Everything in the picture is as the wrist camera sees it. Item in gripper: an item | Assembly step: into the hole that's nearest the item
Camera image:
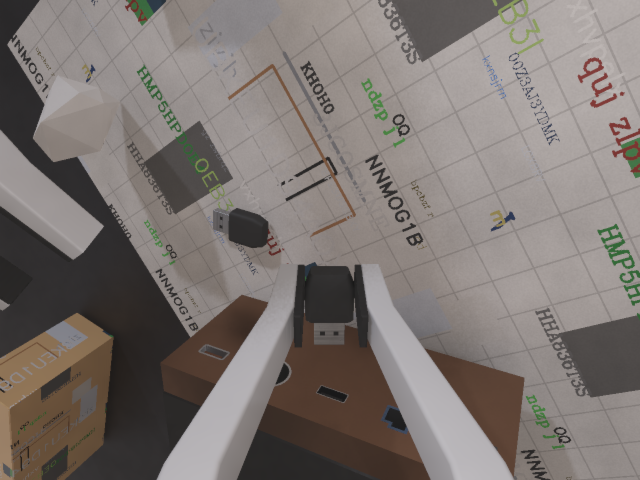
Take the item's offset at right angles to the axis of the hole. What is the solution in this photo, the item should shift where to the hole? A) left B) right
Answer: B
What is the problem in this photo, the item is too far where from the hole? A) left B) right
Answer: A
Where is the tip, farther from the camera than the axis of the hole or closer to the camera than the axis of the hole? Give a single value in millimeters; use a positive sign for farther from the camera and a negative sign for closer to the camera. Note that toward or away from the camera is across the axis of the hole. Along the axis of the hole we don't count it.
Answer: 2.3
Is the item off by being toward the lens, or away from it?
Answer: Away from the lens, 2.3 mm.
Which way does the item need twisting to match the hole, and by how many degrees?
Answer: Clockwise, 25°
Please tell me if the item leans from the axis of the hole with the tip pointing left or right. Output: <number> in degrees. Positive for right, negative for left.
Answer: 2
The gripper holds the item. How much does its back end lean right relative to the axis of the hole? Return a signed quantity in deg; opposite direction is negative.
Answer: -2
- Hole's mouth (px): (332, 394)
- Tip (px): (329, 341)
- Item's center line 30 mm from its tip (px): (329, 276)
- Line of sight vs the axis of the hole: 47°
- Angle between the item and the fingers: 90°
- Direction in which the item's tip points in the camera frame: [0.00, 0.90, 0.43]
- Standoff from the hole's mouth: 24.8 mm
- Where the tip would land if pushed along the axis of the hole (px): (326, 389)
